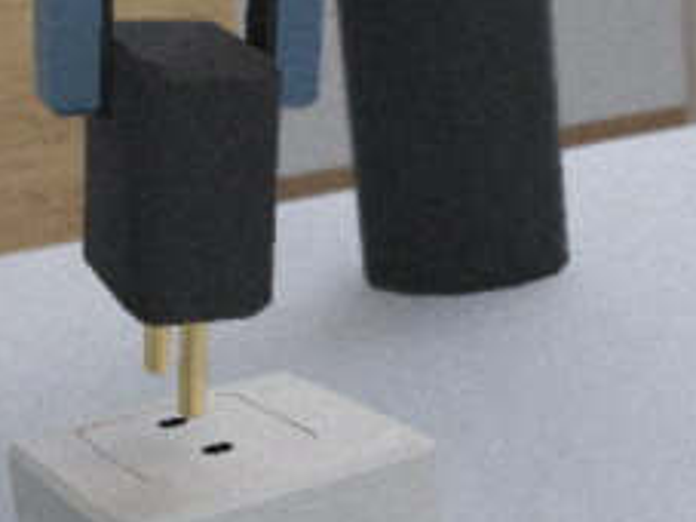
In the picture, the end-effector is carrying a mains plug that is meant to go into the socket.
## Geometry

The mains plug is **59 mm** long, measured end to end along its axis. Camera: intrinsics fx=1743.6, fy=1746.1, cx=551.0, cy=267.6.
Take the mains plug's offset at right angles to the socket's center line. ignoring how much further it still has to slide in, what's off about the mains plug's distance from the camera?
it's too close
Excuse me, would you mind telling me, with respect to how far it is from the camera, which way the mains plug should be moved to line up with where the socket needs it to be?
Farther from the camera
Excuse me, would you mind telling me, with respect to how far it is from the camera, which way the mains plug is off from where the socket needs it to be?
Too near the camera
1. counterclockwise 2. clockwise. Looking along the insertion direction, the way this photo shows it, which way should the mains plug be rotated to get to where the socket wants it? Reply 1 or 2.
1
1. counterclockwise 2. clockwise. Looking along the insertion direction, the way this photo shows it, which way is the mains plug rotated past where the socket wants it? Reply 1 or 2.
2
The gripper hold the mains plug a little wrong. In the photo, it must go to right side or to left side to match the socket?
Right side
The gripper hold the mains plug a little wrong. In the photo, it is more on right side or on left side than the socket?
Left side
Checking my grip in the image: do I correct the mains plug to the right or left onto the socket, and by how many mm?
Right, 2.5 mm
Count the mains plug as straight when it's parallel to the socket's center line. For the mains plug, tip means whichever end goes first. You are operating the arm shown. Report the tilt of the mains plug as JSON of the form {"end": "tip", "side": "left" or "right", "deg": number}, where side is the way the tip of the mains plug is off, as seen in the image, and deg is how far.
{"end": "tip", "side": "left", "deg": 8}
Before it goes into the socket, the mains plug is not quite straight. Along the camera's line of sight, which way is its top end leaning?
Toward the camera
